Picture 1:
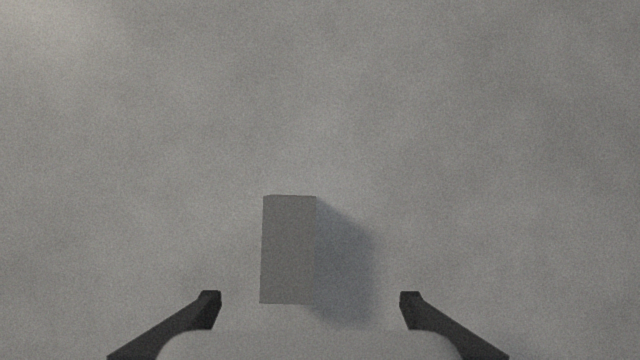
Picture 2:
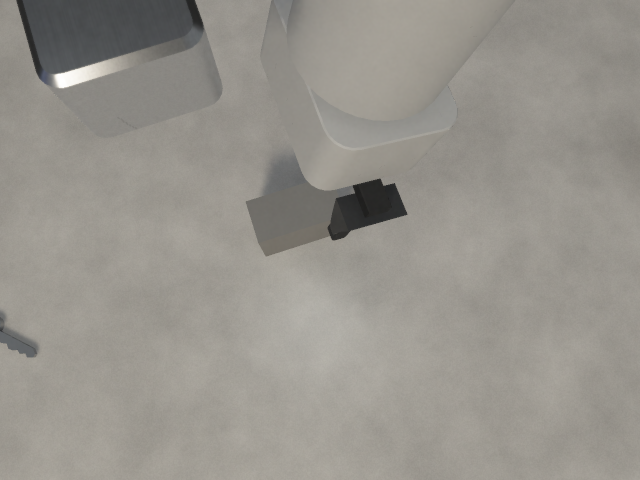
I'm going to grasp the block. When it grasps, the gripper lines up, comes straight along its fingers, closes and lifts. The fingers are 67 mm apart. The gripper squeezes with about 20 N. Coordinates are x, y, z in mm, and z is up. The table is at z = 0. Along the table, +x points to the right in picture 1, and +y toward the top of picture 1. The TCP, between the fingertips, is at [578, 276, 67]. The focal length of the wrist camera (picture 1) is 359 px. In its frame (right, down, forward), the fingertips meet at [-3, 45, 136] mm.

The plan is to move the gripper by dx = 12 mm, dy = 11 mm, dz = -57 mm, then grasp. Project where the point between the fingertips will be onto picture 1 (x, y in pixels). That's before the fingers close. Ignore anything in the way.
[334, 244]

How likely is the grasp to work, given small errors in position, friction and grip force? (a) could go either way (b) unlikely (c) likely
a
